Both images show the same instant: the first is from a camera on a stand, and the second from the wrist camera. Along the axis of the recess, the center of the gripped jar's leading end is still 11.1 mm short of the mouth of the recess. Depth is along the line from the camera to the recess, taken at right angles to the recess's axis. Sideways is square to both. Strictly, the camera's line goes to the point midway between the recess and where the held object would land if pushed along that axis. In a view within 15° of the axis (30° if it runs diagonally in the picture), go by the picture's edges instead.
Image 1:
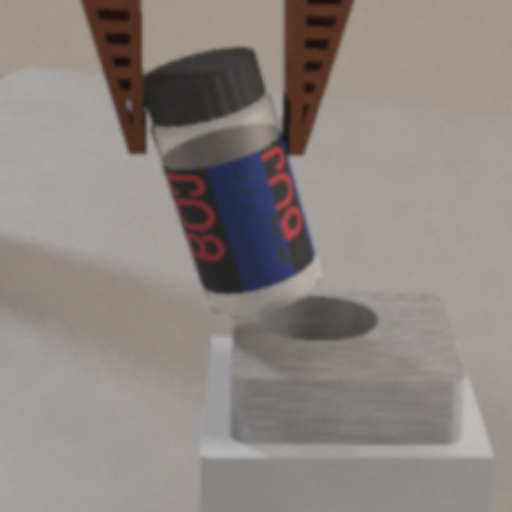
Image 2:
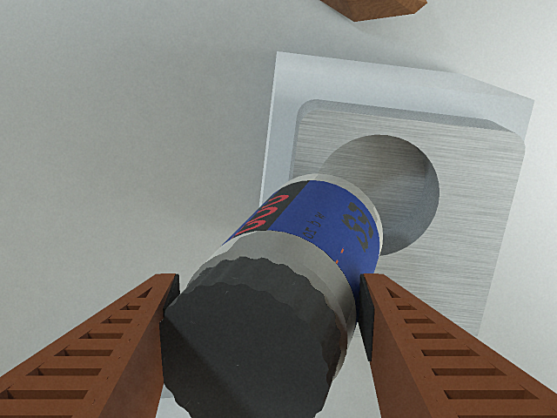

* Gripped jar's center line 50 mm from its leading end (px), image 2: [274, 307]
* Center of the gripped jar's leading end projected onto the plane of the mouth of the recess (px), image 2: [319, 218]
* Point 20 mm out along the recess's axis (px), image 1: [318, 259]
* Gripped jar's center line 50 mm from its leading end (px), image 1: [220, 143]
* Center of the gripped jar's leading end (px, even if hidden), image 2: [322, 230]
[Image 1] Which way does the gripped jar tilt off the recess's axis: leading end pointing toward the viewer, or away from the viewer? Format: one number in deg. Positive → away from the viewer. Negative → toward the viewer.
2.8
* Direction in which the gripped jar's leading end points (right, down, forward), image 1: [0.21, 0.86, 0.46]
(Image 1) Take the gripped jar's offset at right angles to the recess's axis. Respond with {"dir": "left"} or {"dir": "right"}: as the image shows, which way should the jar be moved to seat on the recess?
{"dir": "right"}
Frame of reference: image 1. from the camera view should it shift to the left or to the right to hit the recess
to the right
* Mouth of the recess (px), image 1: [317, 317]
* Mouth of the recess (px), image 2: [375, 197]
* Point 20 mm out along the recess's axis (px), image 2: [386, 218]
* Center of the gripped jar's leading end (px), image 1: [266, 294]
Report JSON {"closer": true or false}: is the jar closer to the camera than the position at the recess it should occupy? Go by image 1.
{"closer": true}
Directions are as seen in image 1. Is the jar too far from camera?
No
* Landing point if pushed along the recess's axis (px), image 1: [266, 326]
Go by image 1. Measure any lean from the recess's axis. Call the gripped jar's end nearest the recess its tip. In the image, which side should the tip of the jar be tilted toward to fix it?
Left
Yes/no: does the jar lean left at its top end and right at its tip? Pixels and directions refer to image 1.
yes
